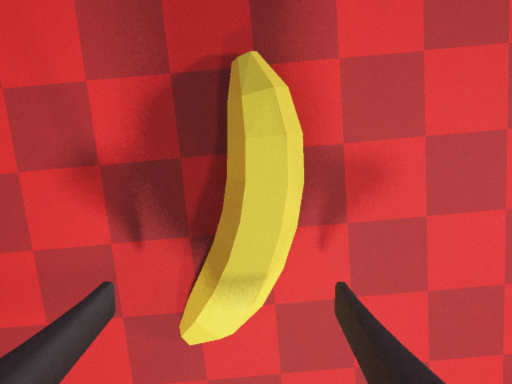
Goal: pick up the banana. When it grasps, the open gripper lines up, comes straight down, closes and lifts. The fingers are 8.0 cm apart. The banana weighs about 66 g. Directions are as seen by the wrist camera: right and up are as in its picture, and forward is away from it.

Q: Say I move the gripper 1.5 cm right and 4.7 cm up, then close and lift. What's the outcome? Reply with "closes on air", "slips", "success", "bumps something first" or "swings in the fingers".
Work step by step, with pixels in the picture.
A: Open fingertips: [154, 167] and [375, 168]
Their height above the table: 3.4 cm
Way in: clear.
Between the pads: nothing. They close 0.6 cm short of it.
Answer: closes on air

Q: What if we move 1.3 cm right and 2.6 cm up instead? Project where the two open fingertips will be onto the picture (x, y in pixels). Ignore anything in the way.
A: [149, 226] and [369, 226]

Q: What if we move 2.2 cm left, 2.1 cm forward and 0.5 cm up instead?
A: [83, 271] and [272, 271]

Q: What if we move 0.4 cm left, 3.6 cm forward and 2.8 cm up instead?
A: [137, 213] and [309, 213]
